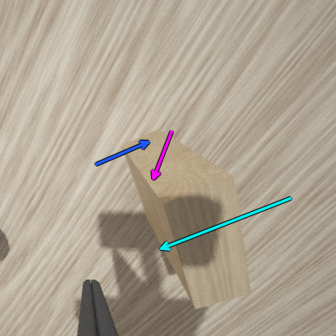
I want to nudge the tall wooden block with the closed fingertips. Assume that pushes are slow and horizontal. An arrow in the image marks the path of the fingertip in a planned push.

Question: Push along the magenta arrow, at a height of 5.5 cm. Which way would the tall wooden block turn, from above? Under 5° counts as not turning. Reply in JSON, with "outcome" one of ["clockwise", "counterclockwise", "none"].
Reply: {"outcome": "counterclockwise"}
